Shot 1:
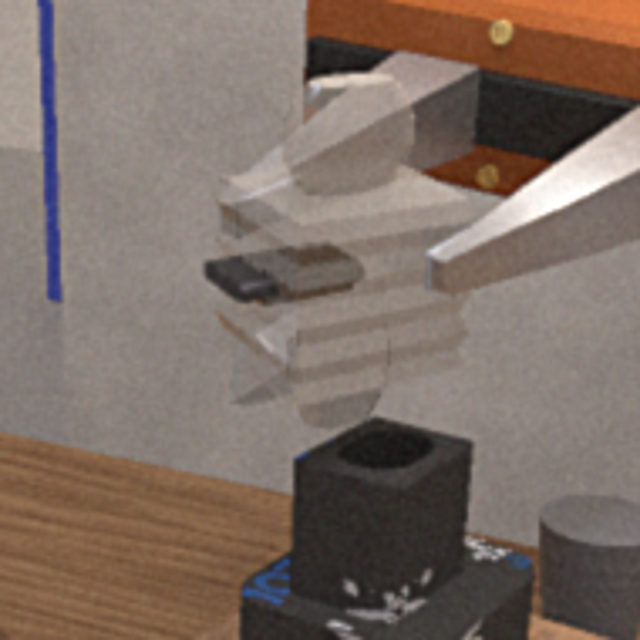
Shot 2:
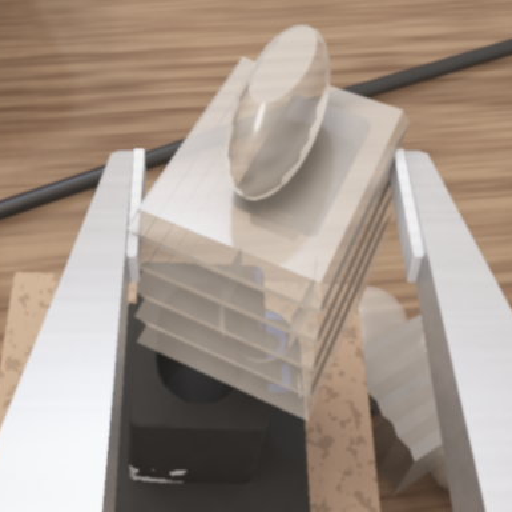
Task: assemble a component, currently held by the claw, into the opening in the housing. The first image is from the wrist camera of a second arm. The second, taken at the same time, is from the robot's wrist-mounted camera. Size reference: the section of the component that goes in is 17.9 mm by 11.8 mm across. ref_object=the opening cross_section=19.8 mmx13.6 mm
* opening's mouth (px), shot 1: [386, 448]
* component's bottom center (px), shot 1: [336, 415]
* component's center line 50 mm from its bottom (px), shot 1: [349, 128]
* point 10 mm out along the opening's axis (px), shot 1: [389, 393]
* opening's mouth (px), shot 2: [200, 340]
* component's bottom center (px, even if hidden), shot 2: [265, 329]
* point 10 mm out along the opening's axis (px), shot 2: [204, 311]
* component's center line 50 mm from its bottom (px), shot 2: [280, 105]
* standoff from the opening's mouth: 4 mm
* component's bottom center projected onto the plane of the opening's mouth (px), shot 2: [263, 339]
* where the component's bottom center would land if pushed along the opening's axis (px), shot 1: [335, 436]
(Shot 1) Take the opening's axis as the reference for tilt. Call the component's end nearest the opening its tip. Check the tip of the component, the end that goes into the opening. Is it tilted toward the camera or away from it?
Away from it
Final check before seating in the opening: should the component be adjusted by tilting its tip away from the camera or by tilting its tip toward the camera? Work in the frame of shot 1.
It should be adjusted by tilting its tip 7.8° toward the camera.
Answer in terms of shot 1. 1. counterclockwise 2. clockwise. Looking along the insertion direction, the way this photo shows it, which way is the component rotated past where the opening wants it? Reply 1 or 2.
2
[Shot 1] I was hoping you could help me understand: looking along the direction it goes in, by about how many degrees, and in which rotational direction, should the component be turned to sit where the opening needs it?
26.3° counterclockwise
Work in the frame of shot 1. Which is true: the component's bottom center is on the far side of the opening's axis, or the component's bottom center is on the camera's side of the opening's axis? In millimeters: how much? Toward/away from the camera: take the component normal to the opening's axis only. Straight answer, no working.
far side, 5 mm
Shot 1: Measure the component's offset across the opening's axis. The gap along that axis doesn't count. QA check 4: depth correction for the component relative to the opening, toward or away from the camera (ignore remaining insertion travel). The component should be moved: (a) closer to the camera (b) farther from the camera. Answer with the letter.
a
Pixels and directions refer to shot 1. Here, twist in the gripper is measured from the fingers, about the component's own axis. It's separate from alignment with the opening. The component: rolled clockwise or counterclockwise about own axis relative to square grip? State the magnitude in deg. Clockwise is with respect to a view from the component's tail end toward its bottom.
clockwise, 26.4°
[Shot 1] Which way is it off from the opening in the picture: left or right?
Left
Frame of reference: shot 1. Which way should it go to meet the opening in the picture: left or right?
Right
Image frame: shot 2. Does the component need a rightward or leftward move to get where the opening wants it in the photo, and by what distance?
Leftward, 10 mm
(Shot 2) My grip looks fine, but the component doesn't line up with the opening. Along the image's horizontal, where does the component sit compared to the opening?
To the right of it.
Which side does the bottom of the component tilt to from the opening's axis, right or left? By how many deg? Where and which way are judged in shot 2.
right, 5.1°
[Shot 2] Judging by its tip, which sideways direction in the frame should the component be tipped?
Left
